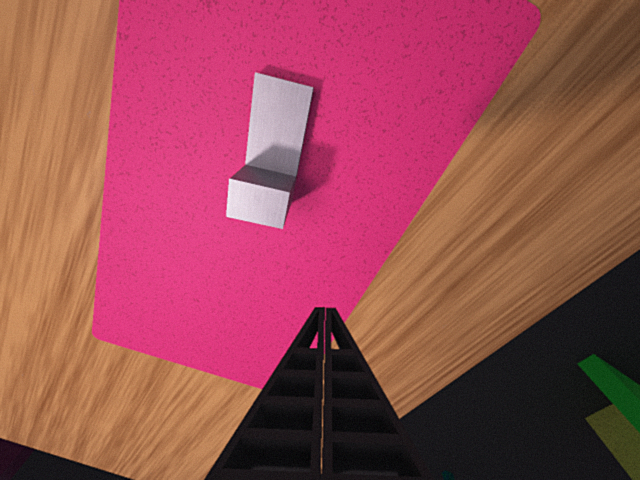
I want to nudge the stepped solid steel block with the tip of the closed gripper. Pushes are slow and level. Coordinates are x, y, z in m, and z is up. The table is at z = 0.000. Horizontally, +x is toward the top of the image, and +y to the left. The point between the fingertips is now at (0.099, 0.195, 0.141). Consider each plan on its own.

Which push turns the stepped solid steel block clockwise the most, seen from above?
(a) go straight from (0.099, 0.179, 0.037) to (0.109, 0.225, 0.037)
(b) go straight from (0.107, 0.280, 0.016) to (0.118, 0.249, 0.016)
(a)

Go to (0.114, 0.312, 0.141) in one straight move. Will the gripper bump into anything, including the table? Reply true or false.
false

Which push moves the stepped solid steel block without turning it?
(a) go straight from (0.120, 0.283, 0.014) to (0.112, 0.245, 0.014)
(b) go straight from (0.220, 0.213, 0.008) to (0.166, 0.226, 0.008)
(b)

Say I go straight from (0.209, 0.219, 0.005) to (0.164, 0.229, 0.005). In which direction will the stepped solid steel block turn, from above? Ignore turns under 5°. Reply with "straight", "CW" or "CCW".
straight

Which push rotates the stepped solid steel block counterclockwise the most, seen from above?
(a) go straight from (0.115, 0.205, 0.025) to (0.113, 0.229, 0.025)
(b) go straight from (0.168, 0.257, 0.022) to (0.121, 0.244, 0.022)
(b)

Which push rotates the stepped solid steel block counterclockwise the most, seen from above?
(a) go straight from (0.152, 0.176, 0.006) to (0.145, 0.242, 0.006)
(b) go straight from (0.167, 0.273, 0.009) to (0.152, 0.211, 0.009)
(a)

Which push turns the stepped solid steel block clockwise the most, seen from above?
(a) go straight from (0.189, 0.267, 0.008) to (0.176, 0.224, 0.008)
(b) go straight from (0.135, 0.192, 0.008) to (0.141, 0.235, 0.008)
(a)

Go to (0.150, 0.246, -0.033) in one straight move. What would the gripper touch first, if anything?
The stepped solid steel block
